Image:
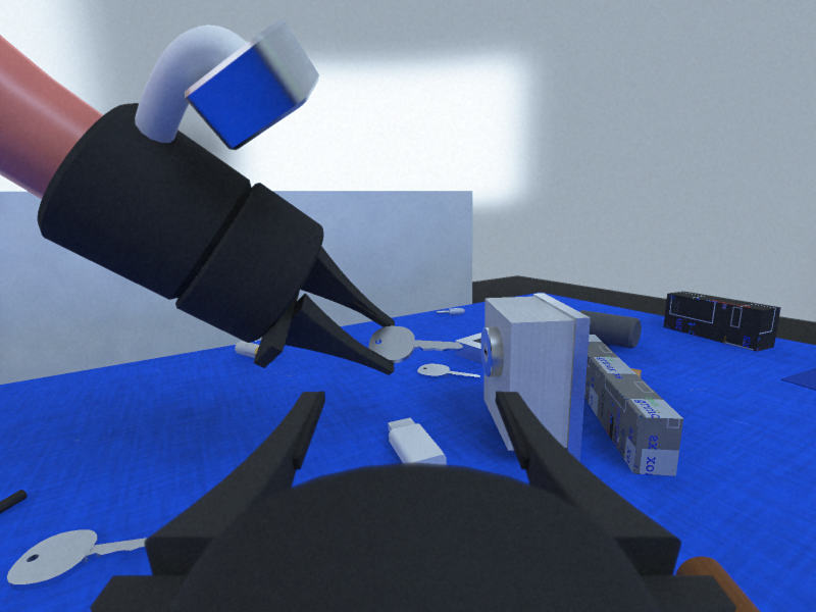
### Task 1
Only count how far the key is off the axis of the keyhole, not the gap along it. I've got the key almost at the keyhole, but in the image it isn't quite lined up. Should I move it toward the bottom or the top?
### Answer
bottom
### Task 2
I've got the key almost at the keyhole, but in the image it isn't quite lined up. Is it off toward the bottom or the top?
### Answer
top
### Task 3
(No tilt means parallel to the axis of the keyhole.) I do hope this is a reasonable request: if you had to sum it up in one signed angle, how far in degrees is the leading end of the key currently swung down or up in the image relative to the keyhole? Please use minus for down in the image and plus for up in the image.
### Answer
-5°
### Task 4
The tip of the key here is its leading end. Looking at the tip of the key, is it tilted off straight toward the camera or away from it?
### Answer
Toward
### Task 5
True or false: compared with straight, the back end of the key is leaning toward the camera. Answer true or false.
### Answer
false
